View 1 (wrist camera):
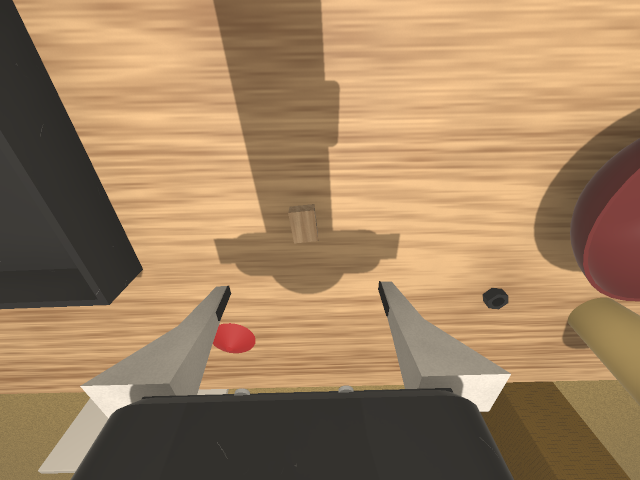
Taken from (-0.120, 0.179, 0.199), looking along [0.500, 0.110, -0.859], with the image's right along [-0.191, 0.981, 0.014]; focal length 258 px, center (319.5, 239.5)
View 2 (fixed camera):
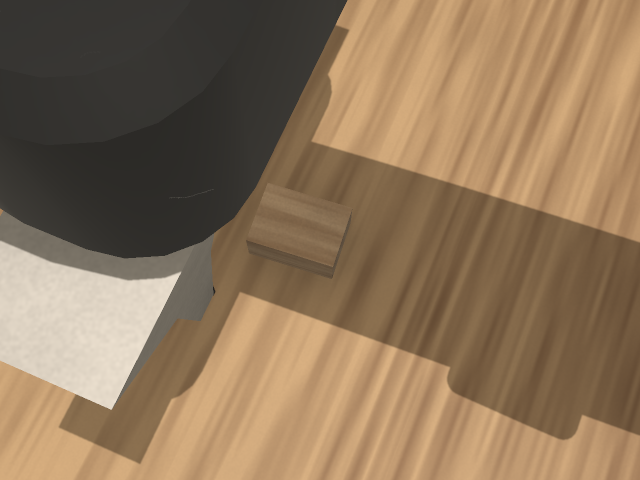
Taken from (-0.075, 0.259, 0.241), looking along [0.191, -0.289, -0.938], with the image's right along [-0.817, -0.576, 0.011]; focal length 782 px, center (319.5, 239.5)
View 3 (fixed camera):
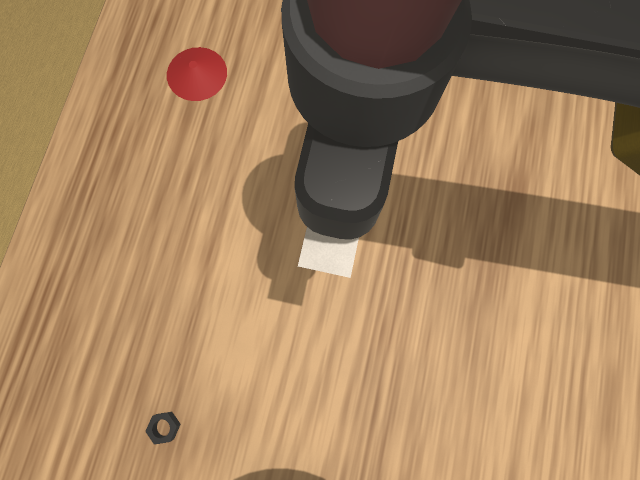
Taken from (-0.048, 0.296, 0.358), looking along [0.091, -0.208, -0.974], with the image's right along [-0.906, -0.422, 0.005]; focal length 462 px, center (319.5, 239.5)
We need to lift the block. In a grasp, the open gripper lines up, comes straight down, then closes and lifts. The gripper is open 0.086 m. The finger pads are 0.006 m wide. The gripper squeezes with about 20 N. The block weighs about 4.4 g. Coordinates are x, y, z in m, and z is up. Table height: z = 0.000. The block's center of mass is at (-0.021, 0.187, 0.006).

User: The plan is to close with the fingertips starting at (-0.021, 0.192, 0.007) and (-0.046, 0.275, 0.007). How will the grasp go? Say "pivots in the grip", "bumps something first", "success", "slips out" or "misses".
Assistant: bumps something first
